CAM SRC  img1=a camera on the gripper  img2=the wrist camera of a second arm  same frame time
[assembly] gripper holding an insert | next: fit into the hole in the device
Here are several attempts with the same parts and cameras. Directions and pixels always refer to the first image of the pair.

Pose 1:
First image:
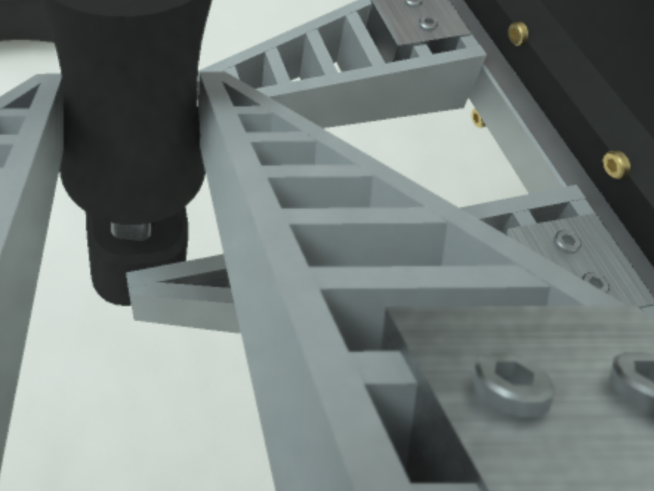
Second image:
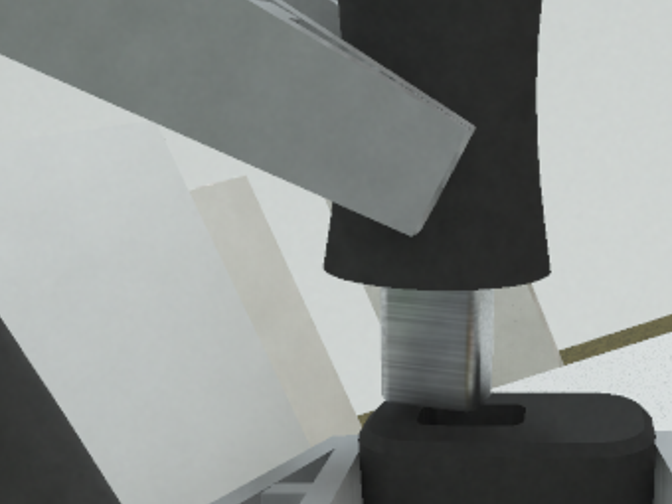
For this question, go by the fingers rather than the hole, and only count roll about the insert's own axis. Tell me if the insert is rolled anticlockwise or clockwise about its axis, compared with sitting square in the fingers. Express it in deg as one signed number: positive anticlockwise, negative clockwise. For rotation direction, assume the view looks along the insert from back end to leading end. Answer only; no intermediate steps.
-8.3
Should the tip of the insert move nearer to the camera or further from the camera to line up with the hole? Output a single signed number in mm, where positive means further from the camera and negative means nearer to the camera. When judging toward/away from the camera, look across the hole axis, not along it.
+4.1

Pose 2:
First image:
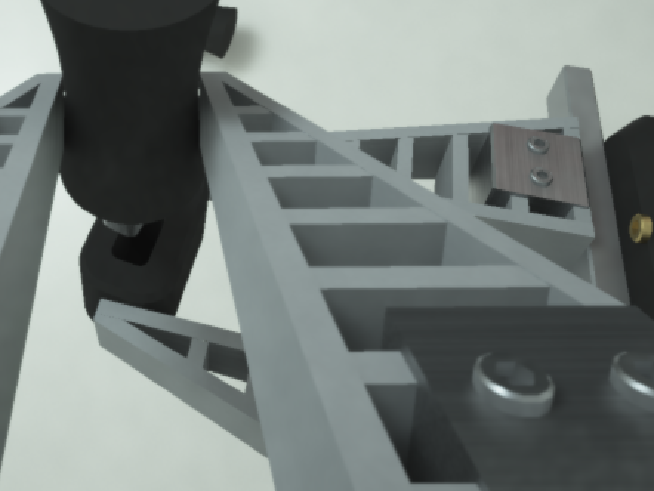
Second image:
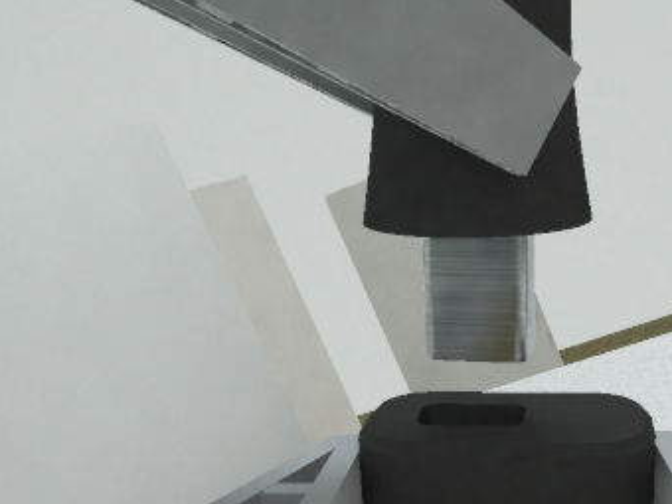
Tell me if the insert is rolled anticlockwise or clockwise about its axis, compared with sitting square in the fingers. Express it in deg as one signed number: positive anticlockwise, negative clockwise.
-29.4
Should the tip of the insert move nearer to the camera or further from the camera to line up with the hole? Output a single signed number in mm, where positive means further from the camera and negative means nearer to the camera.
-1.7

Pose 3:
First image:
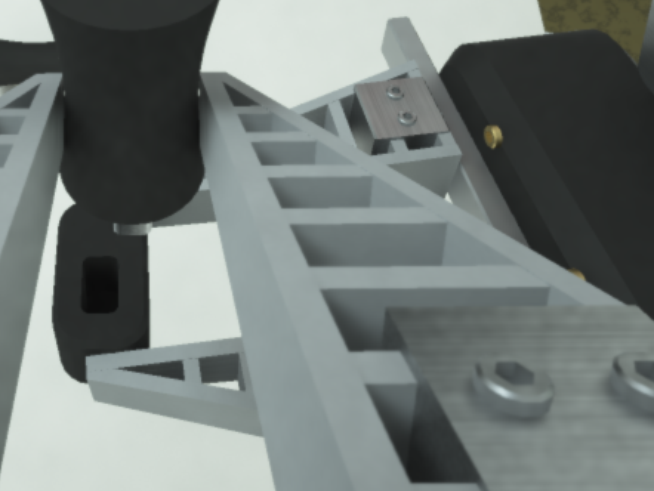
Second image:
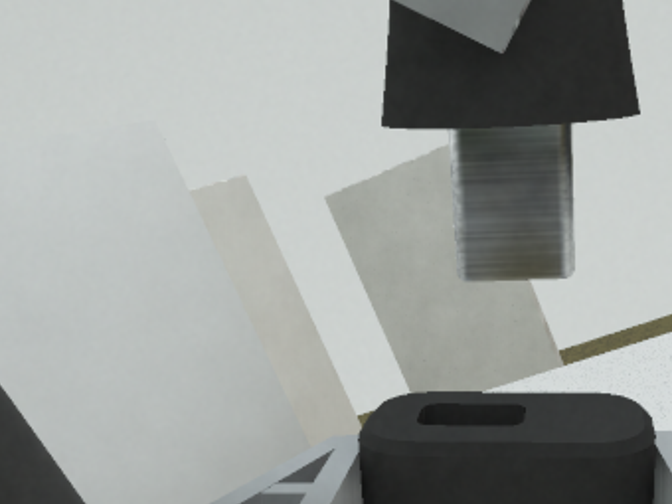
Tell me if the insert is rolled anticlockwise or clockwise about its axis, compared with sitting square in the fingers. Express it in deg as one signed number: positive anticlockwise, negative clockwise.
0.0
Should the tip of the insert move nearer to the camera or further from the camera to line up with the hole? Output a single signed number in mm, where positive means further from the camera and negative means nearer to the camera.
-5.4
